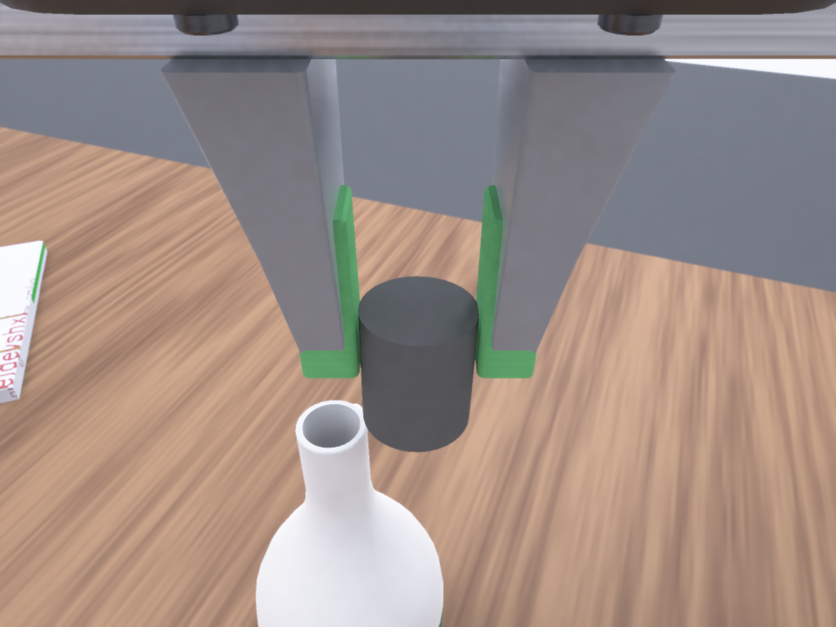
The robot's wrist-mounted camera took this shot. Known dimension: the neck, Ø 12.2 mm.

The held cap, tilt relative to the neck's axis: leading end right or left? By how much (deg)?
1.0° left
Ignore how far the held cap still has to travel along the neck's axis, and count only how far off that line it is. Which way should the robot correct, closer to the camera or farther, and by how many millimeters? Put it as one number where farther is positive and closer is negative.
+3.5 mm
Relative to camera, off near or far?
Near
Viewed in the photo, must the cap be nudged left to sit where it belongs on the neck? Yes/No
Yes
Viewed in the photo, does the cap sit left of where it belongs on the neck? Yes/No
No
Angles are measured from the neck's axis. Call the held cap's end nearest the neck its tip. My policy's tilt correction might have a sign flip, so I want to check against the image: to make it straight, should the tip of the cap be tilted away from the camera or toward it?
The tip should be tilted away from the camera.
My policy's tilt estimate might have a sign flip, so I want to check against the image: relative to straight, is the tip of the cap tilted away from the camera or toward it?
The tip is tilted toward the camera.
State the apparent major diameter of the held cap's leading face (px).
106
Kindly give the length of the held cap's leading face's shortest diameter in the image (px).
76
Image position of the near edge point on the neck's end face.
(331, 453)
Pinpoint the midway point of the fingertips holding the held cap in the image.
(418, 357)
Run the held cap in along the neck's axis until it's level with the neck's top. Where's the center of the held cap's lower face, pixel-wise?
(415, 434)
